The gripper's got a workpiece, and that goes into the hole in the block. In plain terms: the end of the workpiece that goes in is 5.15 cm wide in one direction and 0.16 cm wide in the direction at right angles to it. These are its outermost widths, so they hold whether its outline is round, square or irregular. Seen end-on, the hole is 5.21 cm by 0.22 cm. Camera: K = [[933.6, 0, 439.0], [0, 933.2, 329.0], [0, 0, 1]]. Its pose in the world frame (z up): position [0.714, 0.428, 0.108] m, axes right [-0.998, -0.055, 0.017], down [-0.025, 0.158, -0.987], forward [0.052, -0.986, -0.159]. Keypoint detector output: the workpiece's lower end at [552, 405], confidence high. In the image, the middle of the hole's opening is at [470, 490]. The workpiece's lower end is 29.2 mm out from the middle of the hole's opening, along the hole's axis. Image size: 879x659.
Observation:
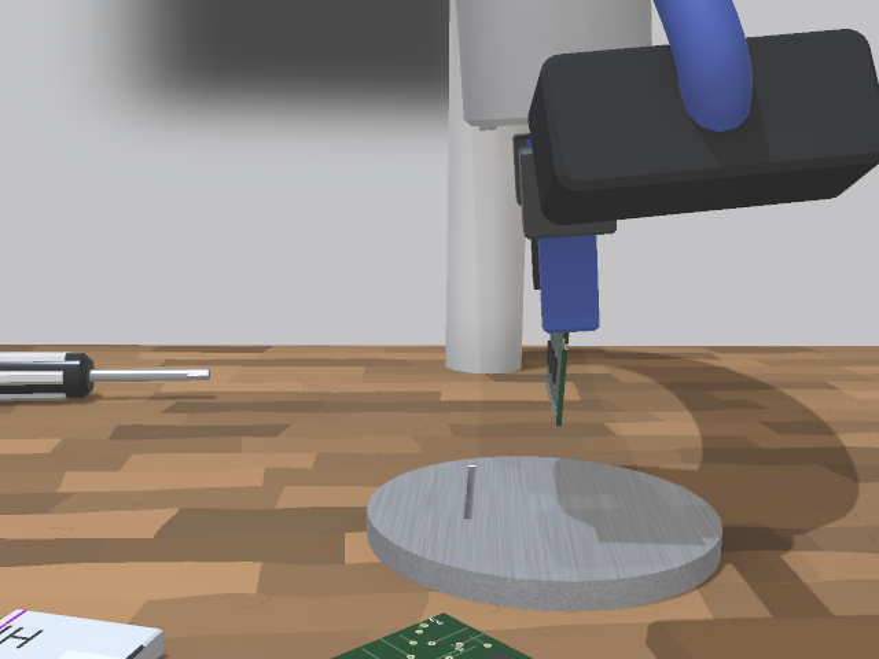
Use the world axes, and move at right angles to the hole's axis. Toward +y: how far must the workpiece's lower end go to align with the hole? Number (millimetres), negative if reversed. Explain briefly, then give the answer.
Move to the right ≈ -25.7 mm, along [-1.00, 0.03, 0.00]
Move away from the viewer ≈ -0.4 mm, along [-0.03, -1.00, 0.00]
y: -25.7 × 0.03 + -0.4 × -1.0 = -0.4 mm
Answer: -0.4
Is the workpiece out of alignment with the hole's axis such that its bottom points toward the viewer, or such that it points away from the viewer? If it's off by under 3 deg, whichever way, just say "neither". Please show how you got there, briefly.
If it were straight, the workpiece would be seen about 76° from end-on
It's seen about 77° from end-on
Its rear end leans 77 - 76 = 1° away from the viewer, so its bottom points toward the viewer
Answer: neither
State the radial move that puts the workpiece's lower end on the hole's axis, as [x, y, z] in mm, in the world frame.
[25.7, -0.3, 0.0]
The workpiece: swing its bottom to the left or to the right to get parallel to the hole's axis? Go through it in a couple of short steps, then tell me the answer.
Bottom at [552, 405]
20 mm back along its center line: [558, 343]
If it were straight, that would be at [555, 343]
The difference has a component of 2.8 px to the right
At about 3.2 px/mm, that's 2.8 / 3.2 = 0.9 mm
Its rear end leans asin(0.9 / 20) = 3° that way, so its bottom points to the left
Answer: Right
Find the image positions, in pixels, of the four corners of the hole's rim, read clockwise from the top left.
[469, 465], [475, 466], [471, 518], [464, 518]
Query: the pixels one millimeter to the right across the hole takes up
3.1
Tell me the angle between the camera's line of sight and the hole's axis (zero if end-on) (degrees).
71
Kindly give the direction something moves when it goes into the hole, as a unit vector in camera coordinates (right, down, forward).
[-0.02, 0.99, 0.16]
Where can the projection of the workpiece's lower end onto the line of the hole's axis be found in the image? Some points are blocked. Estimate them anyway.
[472, 402]
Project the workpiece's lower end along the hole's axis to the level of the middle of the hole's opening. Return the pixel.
[549, 493]
